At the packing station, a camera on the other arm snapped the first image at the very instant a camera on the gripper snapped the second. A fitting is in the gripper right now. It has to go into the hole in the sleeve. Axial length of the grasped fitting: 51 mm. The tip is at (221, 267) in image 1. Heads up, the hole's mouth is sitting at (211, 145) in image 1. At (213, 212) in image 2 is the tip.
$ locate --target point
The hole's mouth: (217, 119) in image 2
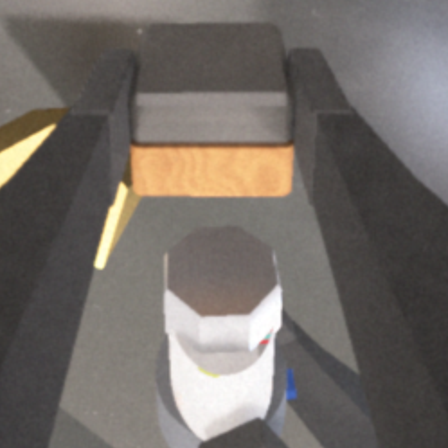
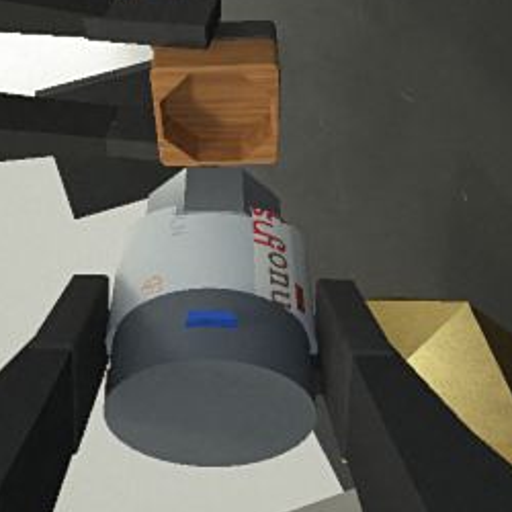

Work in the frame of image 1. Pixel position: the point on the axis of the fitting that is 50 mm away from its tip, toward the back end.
(220, 399)

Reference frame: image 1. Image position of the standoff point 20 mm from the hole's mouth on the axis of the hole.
(212, 212)

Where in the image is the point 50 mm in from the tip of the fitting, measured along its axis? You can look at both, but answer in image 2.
(209, 414)

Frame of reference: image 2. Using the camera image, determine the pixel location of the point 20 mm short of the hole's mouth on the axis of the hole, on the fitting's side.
(216, 168)

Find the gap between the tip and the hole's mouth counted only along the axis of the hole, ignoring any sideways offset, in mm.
37.5 mm

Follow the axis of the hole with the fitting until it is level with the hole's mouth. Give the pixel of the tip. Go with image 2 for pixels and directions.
(215, 112)

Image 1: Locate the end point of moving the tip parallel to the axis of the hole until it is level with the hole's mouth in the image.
(221, 146)
